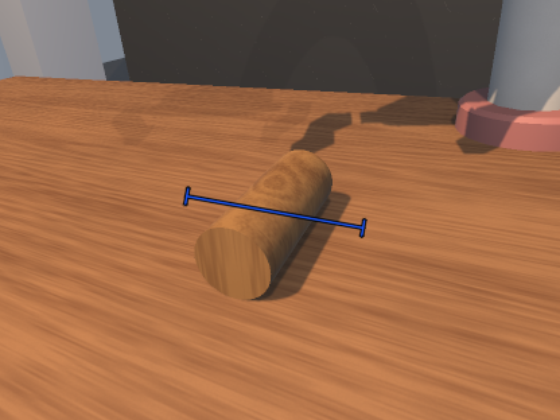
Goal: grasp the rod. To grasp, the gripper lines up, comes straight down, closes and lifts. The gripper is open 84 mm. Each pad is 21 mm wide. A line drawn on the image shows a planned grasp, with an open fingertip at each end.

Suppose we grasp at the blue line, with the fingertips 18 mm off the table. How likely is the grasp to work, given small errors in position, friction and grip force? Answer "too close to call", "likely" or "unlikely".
likely
